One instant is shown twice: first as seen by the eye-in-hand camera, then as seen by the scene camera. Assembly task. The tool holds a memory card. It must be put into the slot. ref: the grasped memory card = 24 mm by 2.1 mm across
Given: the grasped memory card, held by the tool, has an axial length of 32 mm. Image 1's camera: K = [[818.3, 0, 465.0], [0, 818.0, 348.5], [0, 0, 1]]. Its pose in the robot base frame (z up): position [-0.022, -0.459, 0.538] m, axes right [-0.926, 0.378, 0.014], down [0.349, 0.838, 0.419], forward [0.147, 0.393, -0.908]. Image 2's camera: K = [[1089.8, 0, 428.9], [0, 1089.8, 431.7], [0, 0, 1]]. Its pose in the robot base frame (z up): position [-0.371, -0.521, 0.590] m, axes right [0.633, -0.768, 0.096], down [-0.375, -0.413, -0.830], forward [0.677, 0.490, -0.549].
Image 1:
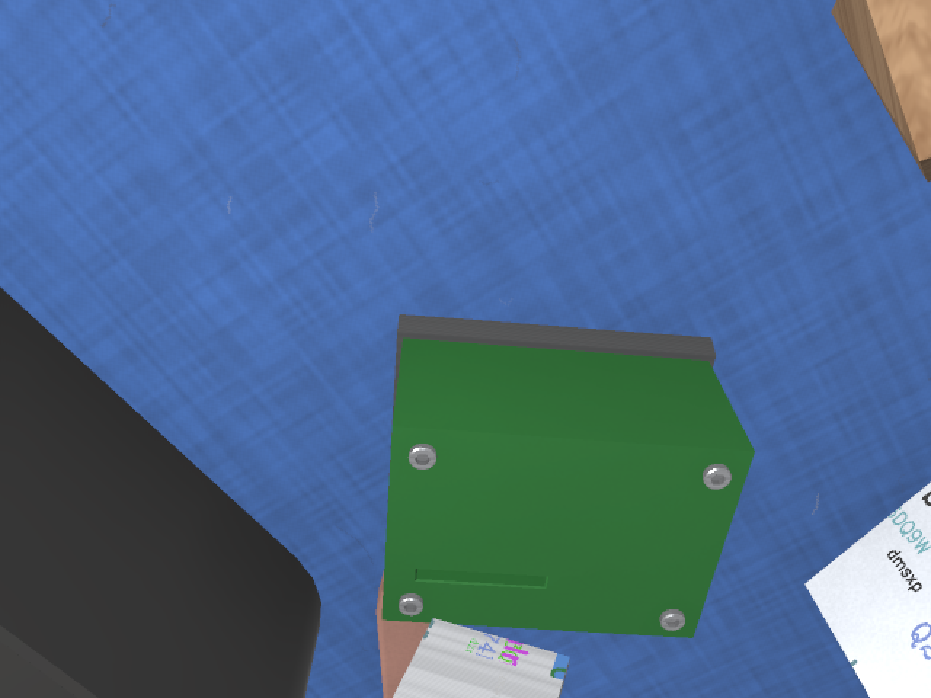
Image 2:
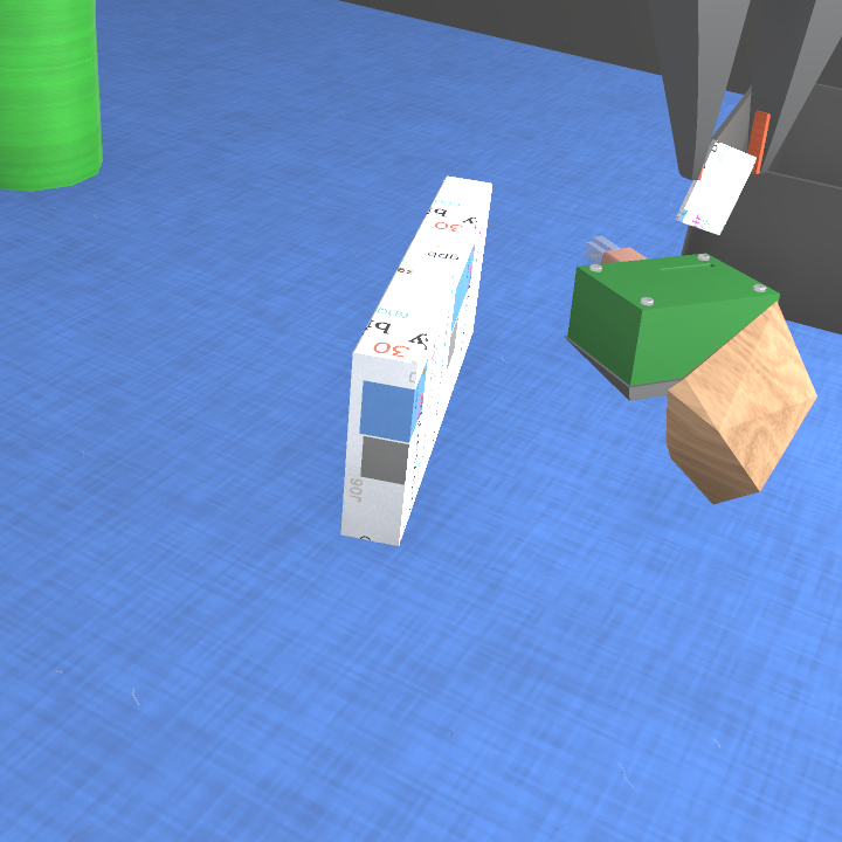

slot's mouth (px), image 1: [481, 579]
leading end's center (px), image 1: [499, 640]
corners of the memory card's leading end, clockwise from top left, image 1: [433, 617], [570, 656], [569, 665], [433, 626]
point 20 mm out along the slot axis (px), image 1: [484, 667]
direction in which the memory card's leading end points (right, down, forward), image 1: [0.33, -0.44, 0.84]
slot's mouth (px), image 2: [687, 267]
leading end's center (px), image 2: [697, 227]
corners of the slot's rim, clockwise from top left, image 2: [660, 269], [710, 263], [714, 266], [663, 271]
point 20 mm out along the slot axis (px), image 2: [696, 218]
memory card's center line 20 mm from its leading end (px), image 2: [721, 178]
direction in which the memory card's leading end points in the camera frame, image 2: [-0.37, 0.87, 0.33]
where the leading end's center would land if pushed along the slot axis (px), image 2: [689, 271]
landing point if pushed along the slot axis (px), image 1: [495, 562]

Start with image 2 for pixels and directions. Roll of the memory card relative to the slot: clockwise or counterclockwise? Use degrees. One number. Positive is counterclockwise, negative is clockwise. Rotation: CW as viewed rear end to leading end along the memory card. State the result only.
4

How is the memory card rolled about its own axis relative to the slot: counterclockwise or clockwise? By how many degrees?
4° counterclockwise

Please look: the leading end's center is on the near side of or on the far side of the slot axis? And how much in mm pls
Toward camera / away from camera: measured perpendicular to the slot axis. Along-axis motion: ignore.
4.8 mm to the near side

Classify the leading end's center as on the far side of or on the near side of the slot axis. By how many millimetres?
4.8 mm to the near side

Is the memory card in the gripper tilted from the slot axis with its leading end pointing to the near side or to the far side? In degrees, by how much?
12° to the near side

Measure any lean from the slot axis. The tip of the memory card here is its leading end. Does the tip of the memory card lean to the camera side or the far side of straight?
It leans to the camera side, by 12°.

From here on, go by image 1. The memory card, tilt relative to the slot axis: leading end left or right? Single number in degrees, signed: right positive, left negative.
19

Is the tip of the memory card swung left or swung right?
It's swung right.
